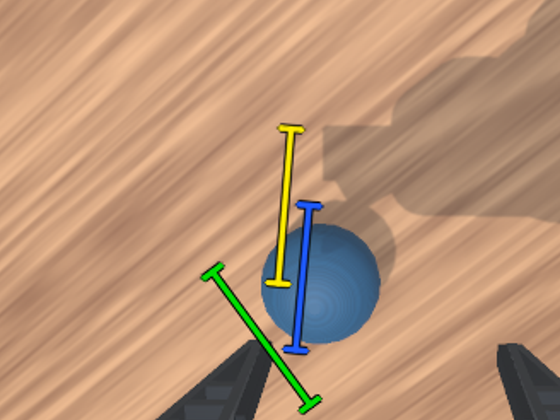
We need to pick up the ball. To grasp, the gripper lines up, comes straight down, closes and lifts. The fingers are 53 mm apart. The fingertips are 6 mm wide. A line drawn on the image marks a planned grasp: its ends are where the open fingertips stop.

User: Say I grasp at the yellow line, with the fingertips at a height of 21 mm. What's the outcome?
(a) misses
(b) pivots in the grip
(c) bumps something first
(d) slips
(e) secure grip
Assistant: c
